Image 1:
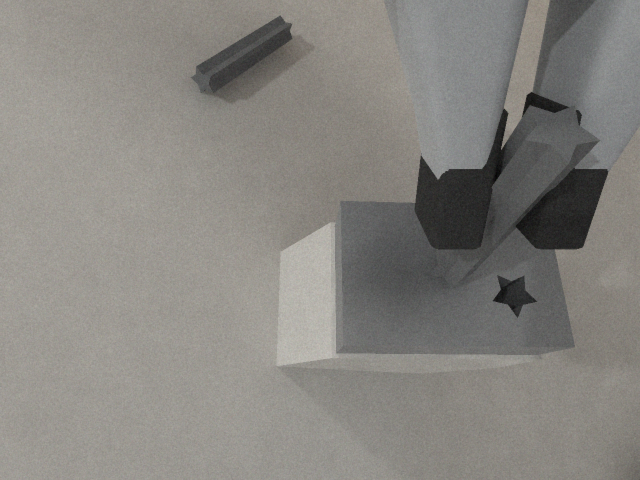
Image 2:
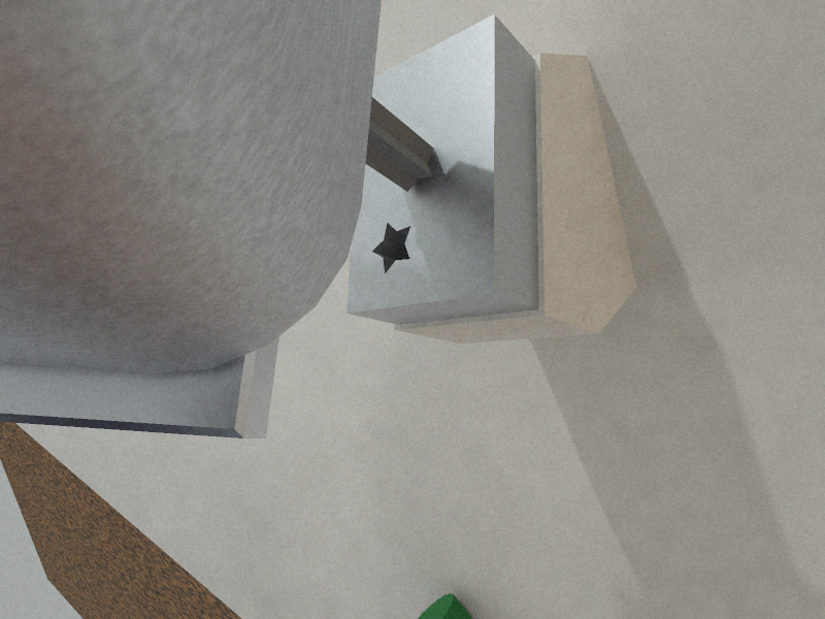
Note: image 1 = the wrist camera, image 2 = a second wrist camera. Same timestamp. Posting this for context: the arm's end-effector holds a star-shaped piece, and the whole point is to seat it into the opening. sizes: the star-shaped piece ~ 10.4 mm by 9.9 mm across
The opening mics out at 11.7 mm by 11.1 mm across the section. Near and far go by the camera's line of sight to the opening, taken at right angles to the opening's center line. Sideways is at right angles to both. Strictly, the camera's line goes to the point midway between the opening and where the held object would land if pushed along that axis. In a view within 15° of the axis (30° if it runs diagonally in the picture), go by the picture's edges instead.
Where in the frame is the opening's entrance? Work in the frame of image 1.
(513, 294)

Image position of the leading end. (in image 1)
(449, 268)

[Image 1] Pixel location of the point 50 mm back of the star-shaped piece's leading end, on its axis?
(543, 150)

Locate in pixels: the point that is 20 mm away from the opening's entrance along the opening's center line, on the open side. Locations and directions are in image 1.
(559, 271)

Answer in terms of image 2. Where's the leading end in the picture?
(415, 167)

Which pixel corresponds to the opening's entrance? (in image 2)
(392, 246)

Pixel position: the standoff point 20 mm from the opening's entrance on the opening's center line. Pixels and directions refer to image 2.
(320, 218)

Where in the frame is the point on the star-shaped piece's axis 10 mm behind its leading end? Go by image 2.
(385, 145)

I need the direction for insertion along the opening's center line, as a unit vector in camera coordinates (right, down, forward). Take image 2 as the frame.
[0.64, 0.17, 0.75]

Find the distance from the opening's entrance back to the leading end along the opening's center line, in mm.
0.6 mm

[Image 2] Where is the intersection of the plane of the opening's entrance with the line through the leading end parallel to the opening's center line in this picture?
(417, 168)

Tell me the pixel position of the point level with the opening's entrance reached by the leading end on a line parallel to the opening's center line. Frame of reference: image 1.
(448, 269)

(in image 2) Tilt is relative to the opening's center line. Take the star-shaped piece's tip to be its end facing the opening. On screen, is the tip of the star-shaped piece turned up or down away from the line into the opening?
down

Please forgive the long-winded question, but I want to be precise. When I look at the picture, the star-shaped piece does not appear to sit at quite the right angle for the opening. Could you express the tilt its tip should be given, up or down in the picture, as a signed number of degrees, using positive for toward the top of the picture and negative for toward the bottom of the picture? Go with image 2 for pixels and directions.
+5°

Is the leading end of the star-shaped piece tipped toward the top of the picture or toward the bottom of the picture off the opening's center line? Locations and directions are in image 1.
down

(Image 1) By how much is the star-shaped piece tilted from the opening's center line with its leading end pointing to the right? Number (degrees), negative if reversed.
3

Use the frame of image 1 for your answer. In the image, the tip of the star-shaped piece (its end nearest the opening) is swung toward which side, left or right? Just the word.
right
